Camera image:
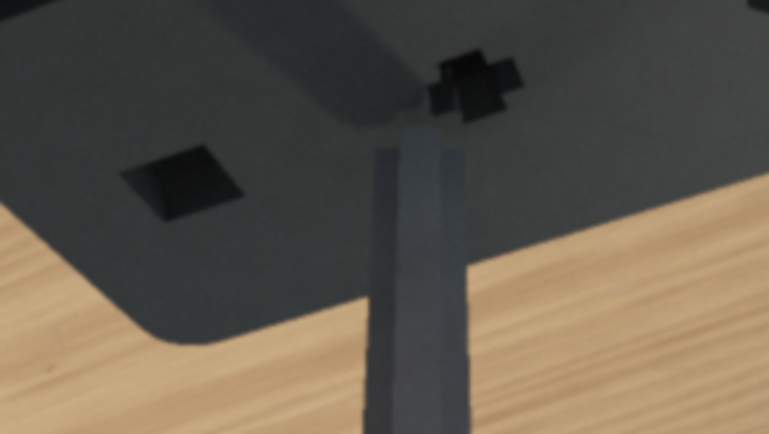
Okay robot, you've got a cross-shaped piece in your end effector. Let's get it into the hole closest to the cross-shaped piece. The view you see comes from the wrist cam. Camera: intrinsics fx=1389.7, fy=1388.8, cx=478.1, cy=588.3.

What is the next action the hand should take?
Swing the cross-shaped piece's tail end 5° to the right and 20° away from the viewer, pivoting on its tip. Roll it 21° anticlockwise, as seen from its tail end. Move the cross-shaped piece 7 mm to the right and 5 mm toward the viewer. Then slide it straight in.
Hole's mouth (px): (471, 87)
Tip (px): (419, 165)
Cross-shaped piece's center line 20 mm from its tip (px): (418, 282)
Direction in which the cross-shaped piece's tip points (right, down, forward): [-0.02, -0.77, 0.64]
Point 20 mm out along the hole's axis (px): (502, 247)
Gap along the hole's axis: 5 mm
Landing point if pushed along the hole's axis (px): (413, 128)
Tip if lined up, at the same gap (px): (479, 125)
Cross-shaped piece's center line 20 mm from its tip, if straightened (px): (446, 326)
